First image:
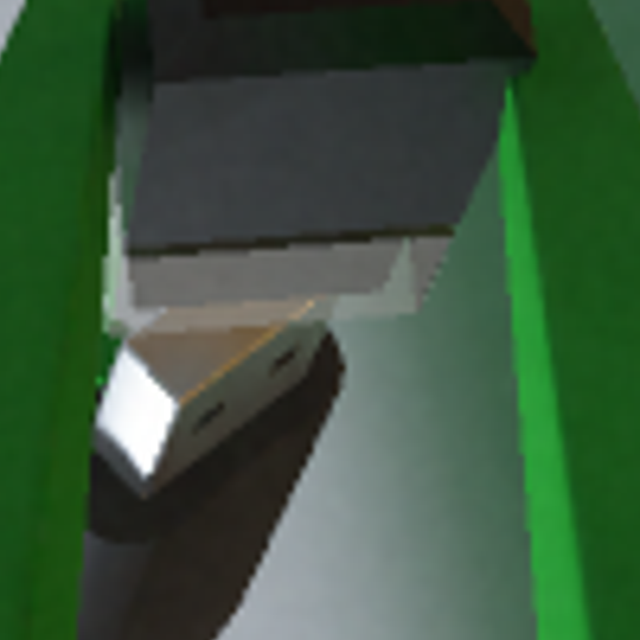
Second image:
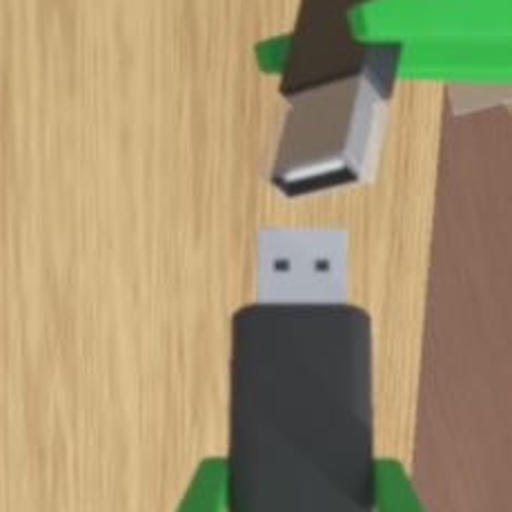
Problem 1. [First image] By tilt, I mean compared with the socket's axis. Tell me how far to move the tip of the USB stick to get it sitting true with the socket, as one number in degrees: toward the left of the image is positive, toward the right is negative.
2°

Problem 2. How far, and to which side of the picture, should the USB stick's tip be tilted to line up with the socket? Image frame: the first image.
2° to the left

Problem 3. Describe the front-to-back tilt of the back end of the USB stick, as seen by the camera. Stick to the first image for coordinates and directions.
Leaning toward the camera

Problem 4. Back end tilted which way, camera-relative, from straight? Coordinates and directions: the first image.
Toward the camera.

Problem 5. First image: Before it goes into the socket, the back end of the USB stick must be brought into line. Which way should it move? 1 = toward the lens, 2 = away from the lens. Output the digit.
2
